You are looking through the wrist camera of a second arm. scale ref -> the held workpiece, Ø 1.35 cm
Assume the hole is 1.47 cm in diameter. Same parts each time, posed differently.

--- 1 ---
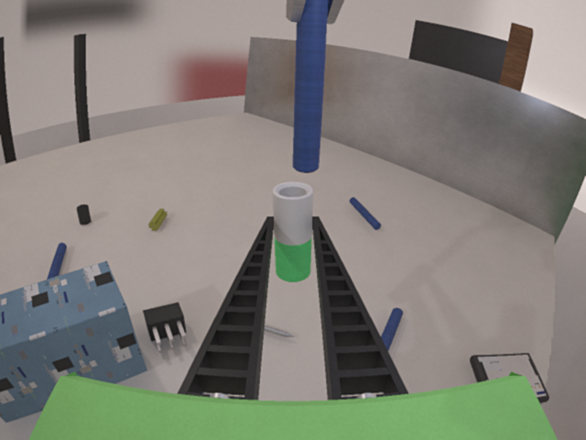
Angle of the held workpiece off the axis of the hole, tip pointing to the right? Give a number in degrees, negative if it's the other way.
-2
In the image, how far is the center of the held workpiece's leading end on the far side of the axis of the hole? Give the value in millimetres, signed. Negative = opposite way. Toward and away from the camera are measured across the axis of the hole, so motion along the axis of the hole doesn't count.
+0.6
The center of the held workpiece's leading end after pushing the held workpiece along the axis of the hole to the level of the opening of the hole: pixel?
(305, 189)
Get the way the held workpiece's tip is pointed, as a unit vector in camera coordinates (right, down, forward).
[-0.03, 0.84, 0.54]

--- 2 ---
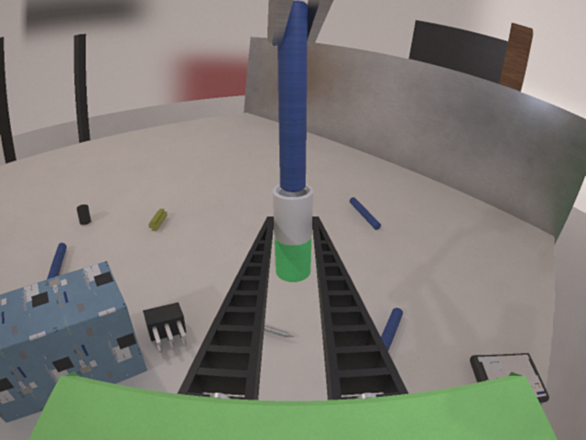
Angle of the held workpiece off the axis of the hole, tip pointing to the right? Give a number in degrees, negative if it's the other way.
0
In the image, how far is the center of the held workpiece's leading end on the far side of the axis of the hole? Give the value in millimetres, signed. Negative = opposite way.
0.0
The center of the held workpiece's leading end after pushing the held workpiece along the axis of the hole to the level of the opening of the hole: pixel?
(292, 189)
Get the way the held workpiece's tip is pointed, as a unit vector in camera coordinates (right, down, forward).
[0.00, 0.86, 0.50]

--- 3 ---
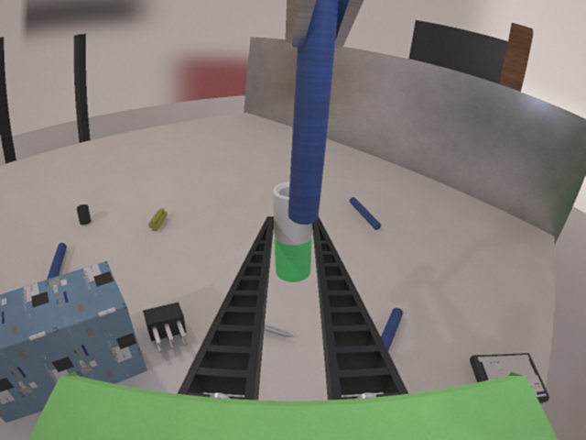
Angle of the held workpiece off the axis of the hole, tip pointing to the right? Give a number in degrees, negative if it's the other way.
-3
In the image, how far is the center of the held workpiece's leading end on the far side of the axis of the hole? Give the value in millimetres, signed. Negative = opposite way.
-30.3
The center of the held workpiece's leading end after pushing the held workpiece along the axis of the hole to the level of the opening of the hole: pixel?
(302, 218)
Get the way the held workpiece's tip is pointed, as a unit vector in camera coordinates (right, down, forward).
[-0.05, 0.85, 0.52]

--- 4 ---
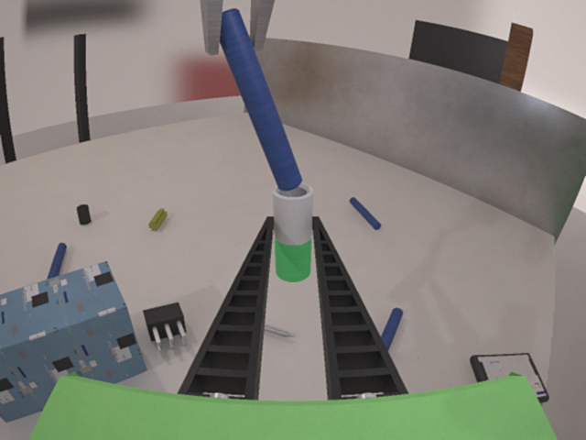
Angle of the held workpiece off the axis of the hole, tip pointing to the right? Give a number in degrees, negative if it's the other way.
+18
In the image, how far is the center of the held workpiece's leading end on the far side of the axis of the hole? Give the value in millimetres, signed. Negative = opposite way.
+1.4
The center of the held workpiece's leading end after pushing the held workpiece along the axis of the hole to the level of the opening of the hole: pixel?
(290, 188)
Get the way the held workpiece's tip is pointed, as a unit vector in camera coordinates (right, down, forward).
[0.32, 0.79, 0.52]

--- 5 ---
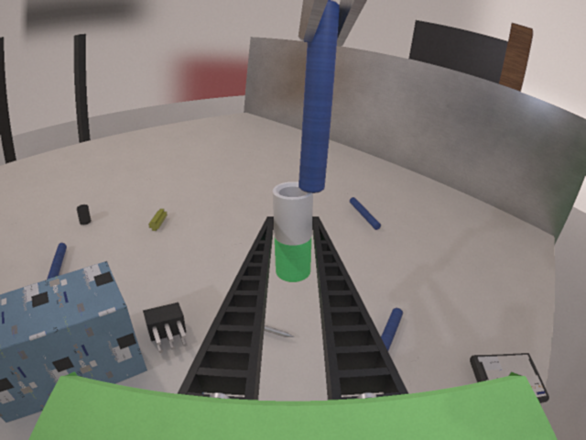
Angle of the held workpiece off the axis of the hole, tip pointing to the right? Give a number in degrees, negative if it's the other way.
-3
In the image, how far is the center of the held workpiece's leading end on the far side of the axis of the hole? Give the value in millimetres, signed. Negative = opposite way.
-3.4
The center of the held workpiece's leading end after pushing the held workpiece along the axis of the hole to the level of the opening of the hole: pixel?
(311, 192)
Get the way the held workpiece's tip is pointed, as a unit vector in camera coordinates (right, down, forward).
[-0.05, 0.89, 0.45]

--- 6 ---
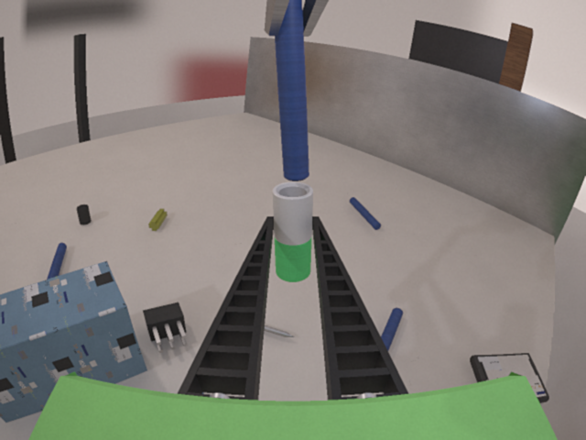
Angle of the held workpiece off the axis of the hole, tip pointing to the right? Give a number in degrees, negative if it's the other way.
+3
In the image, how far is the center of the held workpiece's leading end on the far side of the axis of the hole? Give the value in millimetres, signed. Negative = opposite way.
+2.8
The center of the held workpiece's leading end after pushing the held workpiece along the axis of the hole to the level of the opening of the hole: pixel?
(296, 187)
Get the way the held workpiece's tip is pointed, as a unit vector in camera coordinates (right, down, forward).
[0.05, 0.87, 0.49]
